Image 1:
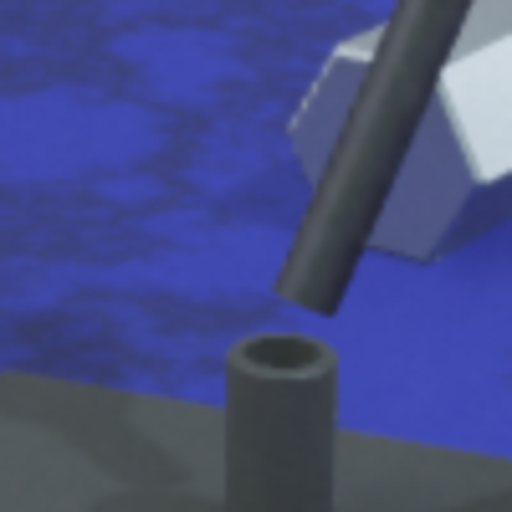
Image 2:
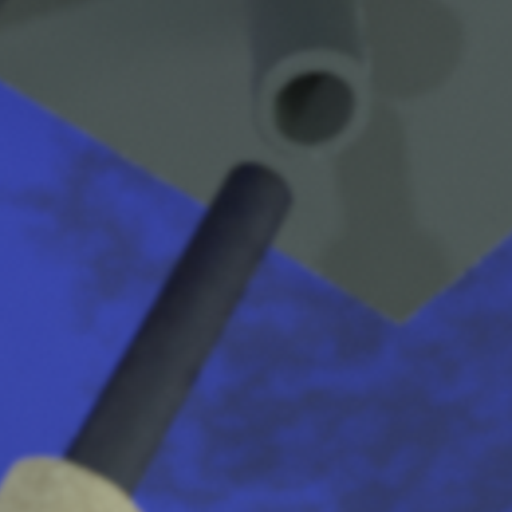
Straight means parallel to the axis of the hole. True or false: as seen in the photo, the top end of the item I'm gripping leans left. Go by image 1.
False
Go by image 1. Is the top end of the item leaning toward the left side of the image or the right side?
Right side
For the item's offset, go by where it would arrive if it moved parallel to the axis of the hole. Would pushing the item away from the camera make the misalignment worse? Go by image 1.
Yes
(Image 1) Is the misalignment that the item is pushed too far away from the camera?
Yes
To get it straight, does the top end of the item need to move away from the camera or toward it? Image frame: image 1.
Toward
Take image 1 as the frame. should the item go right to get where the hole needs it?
no
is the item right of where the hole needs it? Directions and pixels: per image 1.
yes
